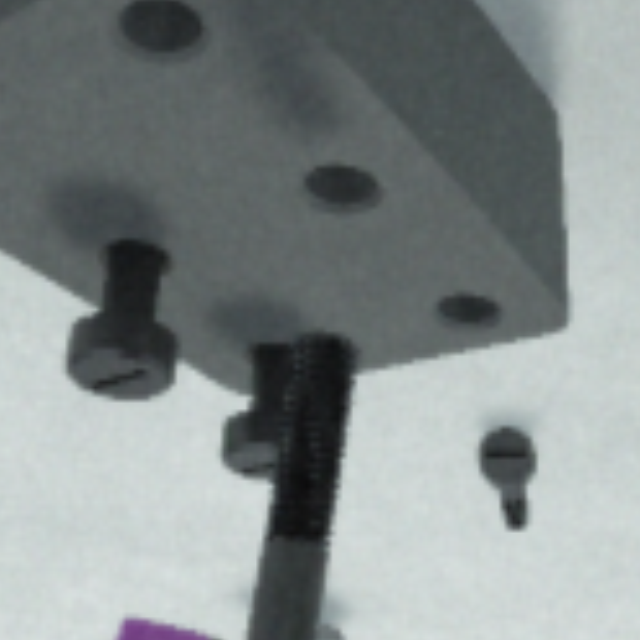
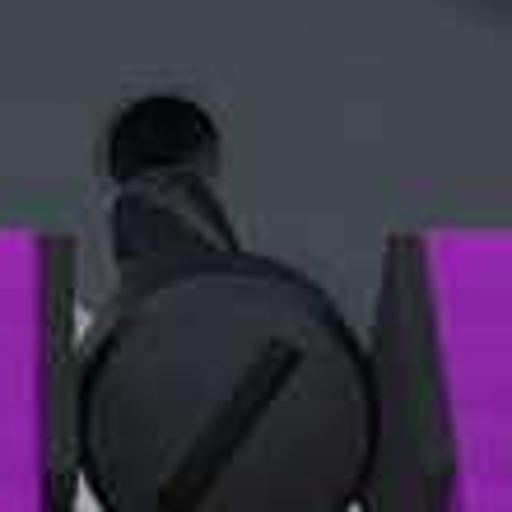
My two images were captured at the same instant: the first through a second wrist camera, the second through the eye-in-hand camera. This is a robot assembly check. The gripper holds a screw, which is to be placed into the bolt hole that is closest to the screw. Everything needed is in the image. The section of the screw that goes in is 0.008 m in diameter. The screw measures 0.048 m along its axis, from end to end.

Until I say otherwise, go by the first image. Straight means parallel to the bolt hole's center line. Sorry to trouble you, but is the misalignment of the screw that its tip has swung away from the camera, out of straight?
No
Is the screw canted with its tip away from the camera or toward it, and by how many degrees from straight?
Tip toward the camera, 2°
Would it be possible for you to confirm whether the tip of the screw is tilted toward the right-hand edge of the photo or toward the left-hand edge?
It is tilted toward the right-hand edge.
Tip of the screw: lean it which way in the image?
Left
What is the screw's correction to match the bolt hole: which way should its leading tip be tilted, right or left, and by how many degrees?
Left, 4 degrees
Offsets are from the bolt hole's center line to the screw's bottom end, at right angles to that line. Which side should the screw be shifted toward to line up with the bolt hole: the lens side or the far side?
the lens side
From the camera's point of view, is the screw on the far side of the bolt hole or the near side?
The far side
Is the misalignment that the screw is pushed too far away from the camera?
Yes
